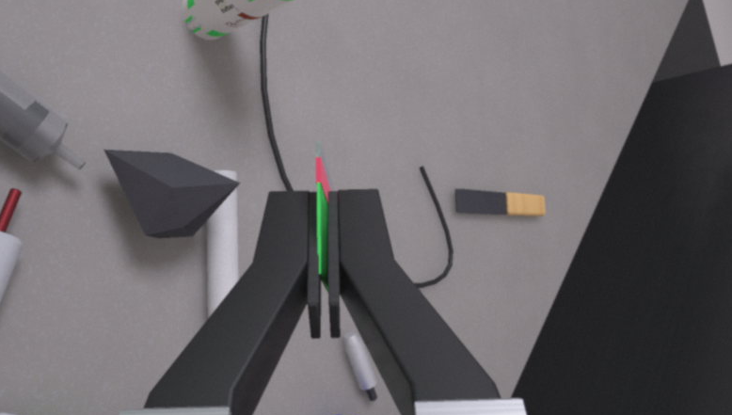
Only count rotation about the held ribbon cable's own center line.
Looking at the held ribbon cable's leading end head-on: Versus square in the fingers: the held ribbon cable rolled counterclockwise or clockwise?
clockwise
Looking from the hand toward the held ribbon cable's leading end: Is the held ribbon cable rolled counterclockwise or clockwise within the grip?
counterclockwise
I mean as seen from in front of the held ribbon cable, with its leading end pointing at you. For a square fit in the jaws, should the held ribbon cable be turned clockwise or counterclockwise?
counterclockwise
